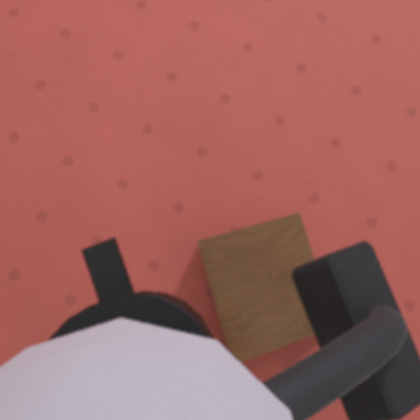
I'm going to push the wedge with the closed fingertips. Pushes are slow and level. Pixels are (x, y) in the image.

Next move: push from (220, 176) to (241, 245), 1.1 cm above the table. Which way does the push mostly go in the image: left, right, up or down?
down

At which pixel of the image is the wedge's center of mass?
(253, 288)

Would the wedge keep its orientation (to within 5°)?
Yes.
